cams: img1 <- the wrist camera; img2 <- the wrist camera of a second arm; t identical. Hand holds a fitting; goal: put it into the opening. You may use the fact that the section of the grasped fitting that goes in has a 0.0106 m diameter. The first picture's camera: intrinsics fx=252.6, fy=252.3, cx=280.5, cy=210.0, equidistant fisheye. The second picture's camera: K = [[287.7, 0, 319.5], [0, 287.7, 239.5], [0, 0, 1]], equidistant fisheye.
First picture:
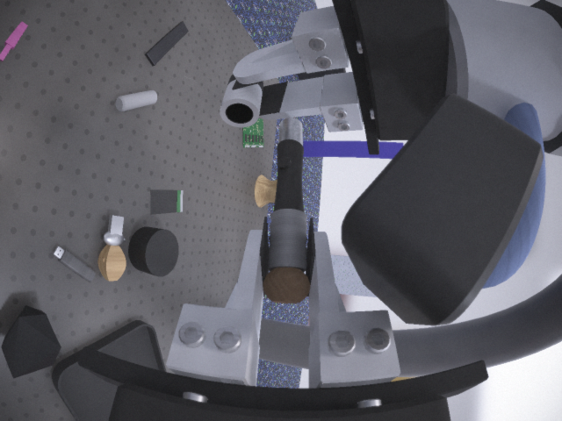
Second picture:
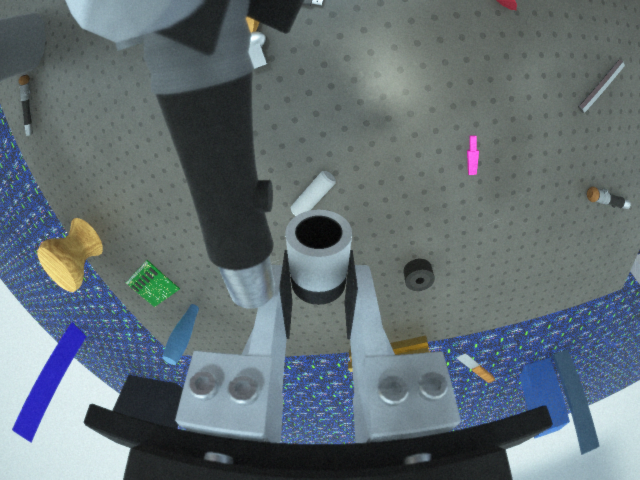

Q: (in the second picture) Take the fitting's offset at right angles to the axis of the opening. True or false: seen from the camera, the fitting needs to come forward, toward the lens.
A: False
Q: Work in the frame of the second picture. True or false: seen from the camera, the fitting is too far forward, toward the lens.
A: True
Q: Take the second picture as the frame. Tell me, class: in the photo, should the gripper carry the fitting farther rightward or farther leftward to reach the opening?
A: It should carry it farther rightward.
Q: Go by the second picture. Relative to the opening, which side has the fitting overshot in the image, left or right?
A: Left
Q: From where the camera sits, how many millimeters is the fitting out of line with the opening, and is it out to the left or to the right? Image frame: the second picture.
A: 17.9 mm, to the left
